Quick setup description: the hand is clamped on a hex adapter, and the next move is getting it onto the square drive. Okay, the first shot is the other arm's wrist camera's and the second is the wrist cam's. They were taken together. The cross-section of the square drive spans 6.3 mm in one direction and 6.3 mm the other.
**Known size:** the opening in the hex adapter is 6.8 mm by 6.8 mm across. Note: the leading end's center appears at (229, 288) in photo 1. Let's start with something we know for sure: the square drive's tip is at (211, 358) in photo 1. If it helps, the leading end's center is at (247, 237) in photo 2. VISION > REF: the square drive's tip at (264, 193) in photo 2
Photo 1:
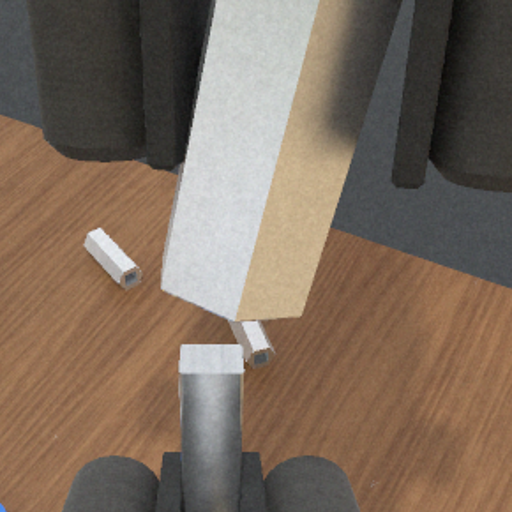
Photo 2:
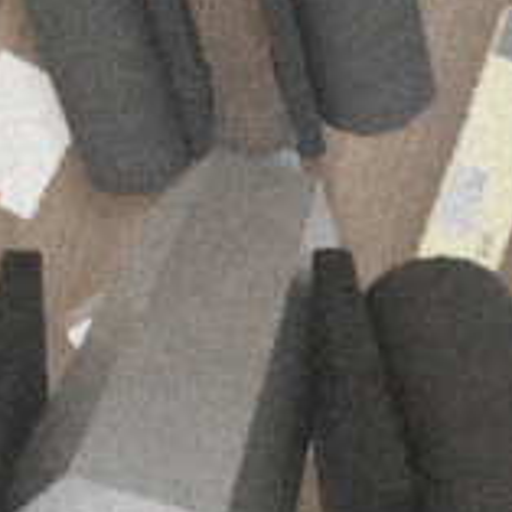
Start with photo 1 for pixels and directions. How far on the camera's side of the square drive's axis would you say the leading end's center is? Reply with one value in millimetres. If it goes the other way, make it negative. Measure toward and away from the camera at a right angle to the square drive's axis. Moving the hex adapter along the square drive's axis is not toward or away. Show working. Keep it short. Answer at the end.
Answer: Photo 1: leading end at (229, 288), square drive at (211, 358)
Photo 2: leading end at (247, 237), square drive at (264, 193)
Let g be the gap along the axis, d the offset away from photo 1's camera, and s the offset to the right in photo 1
s ≈ 1.7 mm
In photo 1 it looks 6.5 mm out along the axis: 0.89 g + 0.46 d - 0.01 s = 6.5
In photo 2 it looks 3.0 mm out along the axis: 0.42 g + 0.91 d + 0.08 s = 3.0
Solving: g = 7.5 mm, d = -0.3 mm
=> 0.3

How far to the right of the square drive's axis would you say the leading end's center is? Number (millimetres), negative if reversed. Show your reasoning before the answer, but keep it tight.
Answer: Leading end at (229, 288), square drive at (211, 358)
Gap along the axis ≈ 7.5 mm
Pushed straight on, it lands at (228, 359)
Its miss has a component of 16.8 px to the right
Scale that way ≈ 10.0 px/mm
Offset = 16.8 / 10.0 = 1.7 mm
=> 1.7

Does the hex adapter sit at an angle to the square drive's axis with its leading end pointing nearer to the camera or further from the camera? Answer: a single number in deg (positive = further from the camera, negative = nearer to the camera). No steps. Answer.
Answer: 1

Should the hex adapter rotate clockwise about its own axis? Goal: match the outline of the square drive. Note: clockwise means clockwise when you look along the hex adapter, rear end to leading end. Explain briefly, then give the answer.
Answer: Across its leading end, its midline runs from (161, 275) to (295, 302)
Matched to the square drive, that would run from (161, 274) to (295, 302)
So it's rolled about 2° anticlockwise
=> yes

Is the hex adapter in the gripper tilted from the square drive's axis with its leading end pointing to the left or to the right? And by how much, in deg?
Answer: left, 13°

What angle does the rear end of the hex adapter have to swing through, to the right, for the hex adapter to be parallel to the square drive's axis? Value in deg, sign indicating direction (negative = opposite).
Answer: -13

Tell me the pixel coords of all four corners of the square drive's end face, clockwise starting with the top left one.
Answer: (180, 344), (242, 344), (244, 373), (178, 373)

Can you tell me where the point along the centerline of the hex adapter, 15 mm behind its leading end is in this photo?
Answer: (271, 121)

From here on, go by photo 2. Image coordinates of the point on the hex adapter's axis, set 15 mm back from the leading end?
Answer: (207, 349)

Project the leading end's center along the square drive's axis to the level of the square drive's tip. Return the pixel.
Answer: (242, 195)
